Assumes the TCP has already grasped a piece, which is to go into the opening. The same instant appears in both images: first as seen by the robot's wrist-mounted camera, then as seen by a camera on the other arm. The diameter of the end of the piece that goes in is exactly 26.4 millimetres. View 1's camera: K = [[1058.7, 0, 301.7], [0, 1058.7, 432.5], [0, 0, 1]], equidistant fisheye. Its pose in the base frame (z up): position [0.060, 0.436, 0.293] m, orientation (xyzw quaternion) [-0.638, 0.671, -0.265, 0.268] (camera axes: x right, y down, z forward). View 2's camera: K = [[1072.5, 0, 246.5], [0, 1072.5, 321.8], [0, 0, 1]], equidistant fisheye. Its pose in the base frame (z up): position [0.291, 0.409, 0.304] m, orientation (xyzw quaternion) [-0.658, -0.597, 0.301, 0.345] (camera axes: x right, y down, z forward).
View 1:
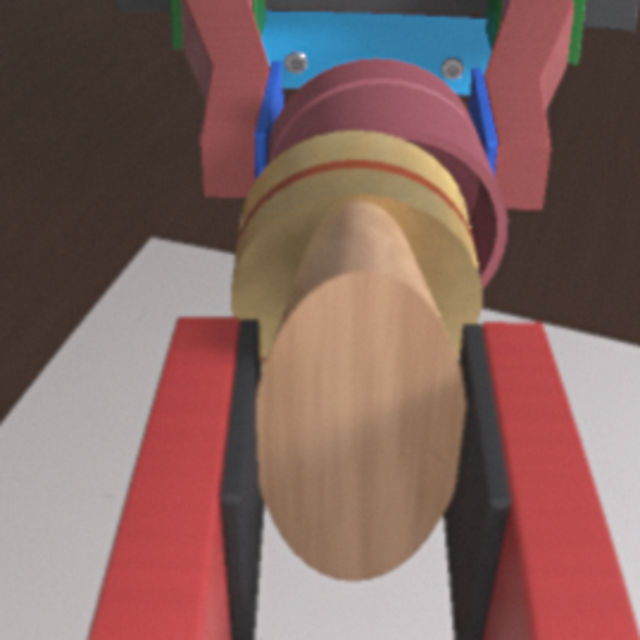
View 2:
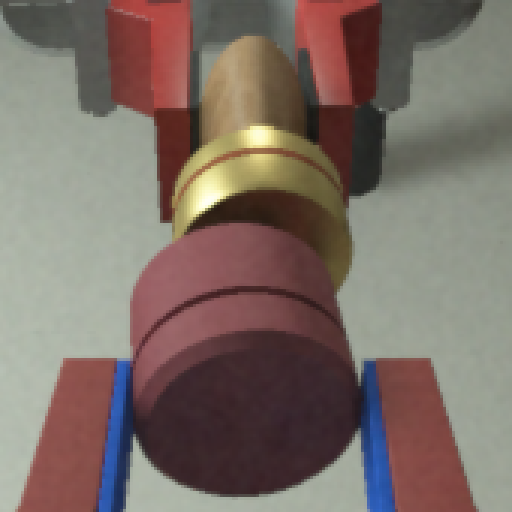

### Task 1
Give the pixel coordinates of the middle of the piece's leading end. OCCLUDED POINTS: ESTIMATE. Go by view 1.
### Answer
(354, 227)

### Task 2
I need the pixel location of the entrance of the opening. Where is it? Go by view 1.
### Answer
(390, 237)

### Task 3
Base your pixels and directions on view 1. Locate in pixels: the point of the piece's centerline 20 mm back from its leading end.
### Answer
(356, 328)

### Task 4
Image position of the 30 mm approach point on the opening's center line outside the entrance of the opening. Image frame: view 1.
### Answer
(421, 392)

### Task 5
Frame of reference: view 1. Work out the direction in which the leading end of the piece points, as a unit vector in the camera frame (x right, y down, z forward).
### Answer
[0.03, -0.67, 0.74]

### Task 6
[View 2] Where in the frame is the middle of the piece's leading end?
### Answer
(263, 262)

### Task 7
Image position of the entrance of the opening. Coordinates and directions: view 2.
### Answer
(232, 309)

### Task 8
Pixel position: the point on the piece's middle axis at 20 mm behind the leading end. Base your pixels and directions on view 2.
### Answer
(257, 187)

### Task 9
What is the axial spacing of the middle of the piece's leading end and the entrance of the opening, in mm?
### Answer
4.9

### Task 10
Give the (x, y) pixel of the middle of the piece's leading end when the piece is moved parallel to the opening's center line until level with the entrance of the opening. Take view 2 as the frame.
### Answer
(267, 282)

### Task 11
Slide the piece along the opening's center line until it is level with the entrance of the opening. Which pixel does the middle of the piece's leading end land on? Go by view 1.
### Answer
(351, 207)

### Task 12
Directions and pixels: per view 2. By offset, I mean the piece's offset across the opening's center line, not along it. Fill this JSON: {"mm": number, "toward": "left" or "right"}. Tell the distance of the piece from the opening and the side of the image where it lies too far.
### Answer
{"mm": 5.5, "toward": "right"}

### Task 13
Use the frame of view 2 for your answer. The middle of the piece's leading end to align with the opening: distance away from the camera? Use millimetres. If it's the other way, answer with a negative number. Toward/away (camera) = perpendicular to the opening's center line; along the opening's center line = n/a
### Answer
3.7

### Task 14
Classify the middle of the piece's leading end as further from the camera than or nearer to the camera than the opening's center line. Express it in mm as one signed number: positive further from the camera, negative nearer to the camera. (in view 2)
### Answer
-3.7

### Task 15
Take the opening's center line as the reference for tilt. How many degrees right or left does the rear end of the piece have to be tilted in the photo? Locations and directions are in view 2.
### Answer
4° left.

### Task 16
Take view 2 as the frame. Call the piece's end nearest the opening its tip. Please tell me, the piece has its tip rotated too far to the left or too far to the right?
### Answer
Too far to the left.

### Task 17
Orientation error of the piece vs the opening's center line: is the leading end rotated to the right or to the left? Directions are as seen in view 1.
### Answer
right

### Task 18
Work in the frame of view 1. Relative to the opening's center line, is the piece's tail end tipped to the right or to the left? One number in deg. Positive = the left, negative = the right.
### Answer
4
